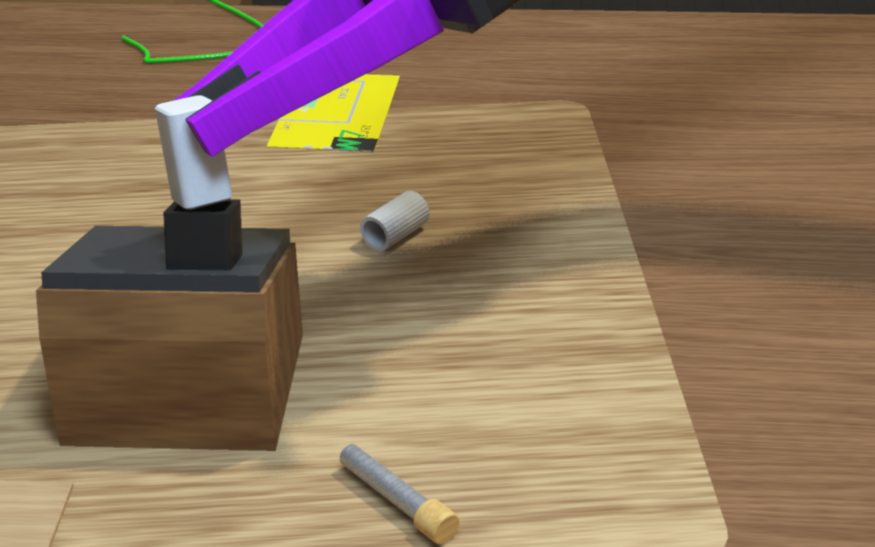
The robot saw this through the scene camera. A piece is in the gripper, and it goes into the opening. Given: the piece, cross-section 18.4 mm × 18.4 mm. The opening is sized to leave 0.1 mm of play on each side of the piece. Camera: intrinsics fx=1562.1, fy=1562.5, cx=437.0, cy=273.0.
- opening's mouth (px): [202, 205]
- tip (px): [202, 199]
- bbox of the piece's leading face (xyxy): [172, 188, 232, 210]
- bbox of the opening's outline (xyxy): [170, 199, 233, 212]
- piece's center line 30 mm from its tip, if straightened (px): [198, 115]
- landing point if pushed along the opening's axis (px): [202, 205]
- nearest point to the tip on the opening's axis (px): [202, 199]
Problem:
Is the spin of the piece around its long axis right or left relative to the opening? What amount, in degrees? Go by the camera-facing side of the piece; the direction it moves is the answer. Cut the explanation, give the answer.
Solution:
right, 31°
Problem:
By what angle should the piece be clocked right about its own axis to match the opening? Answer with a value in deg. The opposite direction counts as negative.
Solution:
-31
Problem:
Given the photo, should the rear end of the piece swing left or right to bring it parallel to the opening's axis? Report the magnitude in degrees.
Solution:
right, 7°
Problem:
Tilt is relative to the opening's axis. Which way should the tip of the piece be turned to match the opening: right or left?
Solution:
Left
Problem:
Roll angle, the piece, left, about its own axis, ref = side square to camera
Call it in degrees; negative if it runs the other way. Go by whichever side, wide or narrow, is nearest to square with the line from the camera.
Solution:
-16
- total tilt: 8°
